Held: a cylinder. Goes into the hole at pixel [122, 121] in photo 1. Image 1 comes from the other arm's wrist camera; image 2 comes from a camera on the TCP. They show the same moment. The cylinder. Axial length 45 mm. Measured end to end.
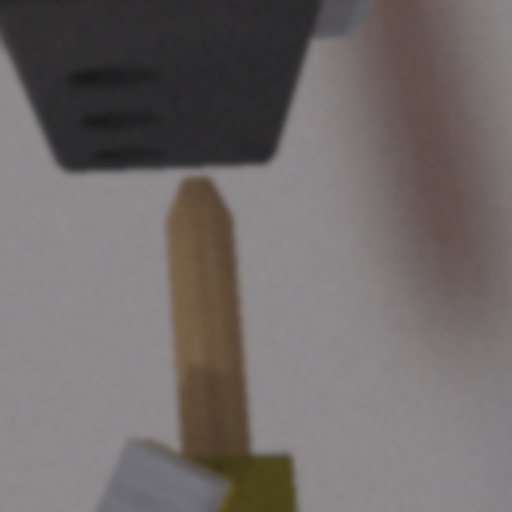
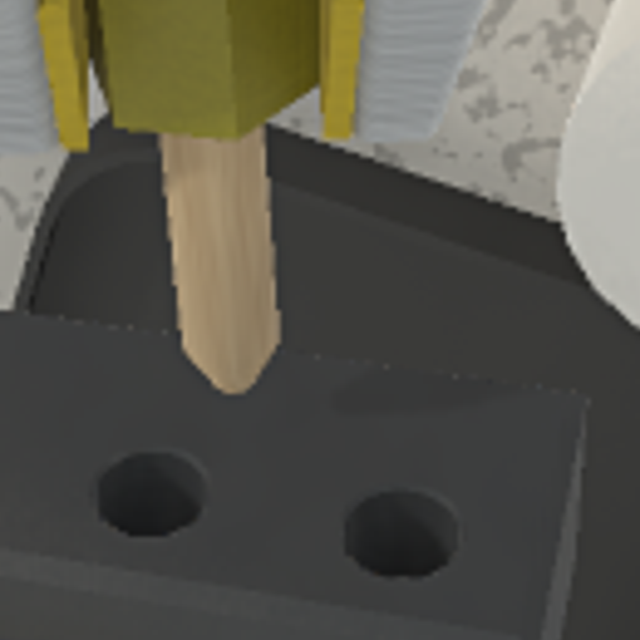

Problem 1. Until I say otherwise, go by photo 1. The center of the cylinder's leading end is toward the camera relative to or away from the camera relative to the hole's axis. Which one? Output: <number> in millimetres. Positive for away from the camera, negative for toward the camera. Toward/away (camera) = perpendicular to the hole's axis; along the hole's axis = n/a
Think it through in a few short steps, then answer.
Photo 1: leading end at (196,179), hole at (122,121)
Photo 2: leading end at (234,378), hole at (151,490)
Let g be the gap along the axis, d the offset away from photo 1's camera, and s the offset to the right in photo 1
s ≈ 7.6 mm
In photo 1 it looks 6.5 mm out along the axis: 0.98 g + 0.21 d = 6.5
In photo 2 it looks 7.2 mm across the axis (right is positive): 0.94 d + 0.33 s = 7.2
Solving: g = 5.6 mm, d = 5.0 mm
=> +5.0
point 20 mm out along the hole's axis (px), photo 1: (129,312)
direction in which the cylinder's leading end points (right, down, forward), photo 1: [-0.06, -0.97, 0.25]
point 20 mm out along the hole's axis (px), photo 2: (133,304)
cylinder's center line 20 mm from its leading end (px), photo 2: (215,178)
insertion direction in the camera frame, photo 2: [0.08, 0.73, 0.68]
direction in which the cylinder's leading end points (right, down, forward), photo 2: [0.10, 0.75, 0.65]
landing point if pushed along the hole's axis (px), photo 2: (237,428)
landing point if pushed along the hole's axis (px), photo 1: (194,128)
